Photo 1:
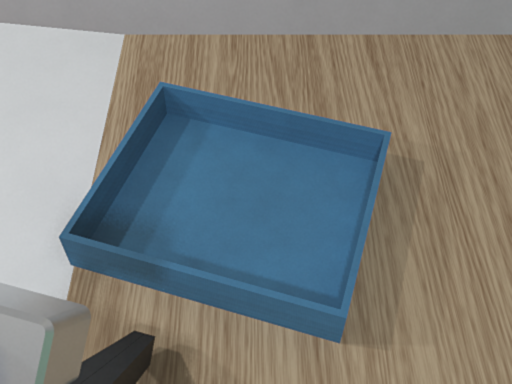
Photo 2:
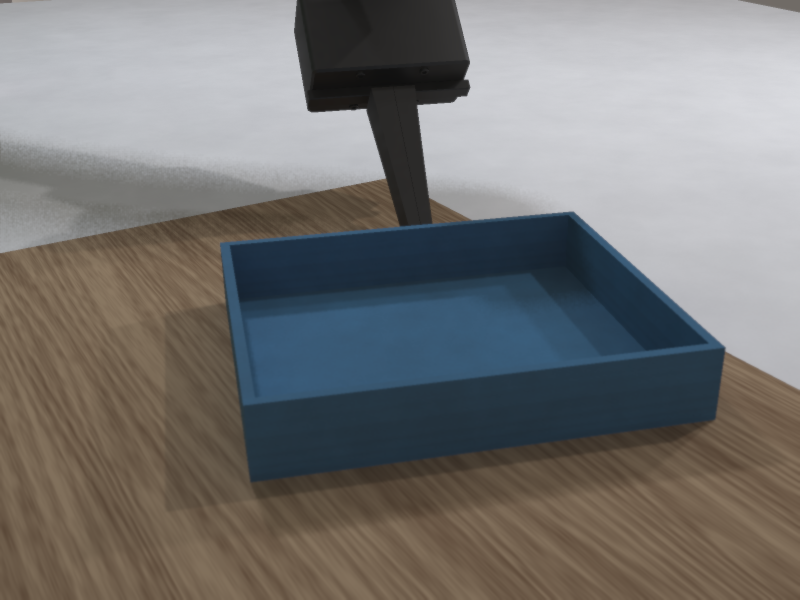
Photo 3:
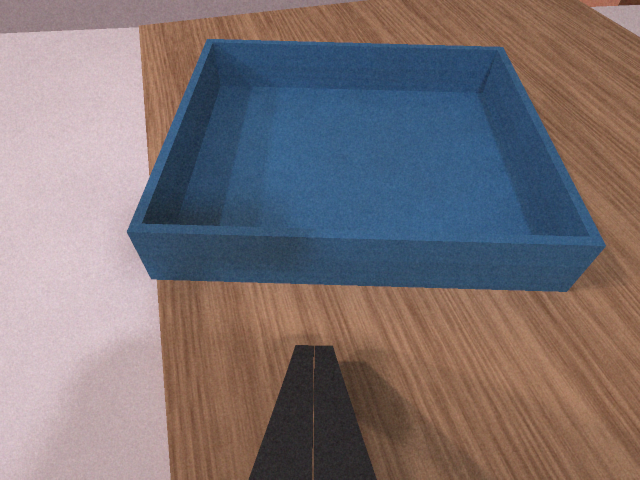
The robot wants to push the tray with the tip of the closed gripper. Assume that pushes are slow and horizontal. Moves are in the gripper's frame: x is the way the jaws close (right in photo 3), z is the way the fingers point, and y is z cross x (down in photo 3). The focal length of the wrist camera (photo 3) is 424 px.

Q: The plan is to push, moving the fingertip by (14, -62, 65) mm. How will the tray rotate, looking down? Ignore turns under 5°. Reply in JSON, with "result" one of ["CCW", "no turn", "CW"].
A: {"result": "no turn"}

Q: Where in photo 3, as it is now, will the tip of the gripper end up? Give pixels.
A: (346, 180)

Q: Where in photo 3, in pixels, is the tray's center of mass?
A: (355, 154)

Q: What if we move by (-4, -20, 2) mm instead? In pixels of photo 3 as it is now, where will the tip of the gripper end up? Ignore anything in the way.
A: (302, 305)
